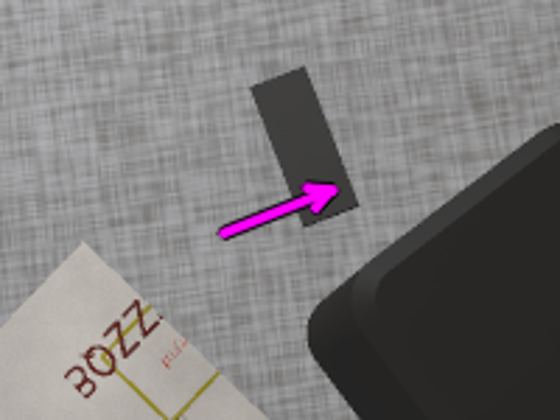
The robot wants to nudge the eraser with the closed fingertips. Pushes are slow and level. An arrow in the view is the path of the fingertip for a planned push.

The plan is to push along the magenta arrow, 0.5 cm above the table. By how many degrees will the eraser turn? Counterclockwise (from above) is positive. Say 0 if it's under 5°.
33
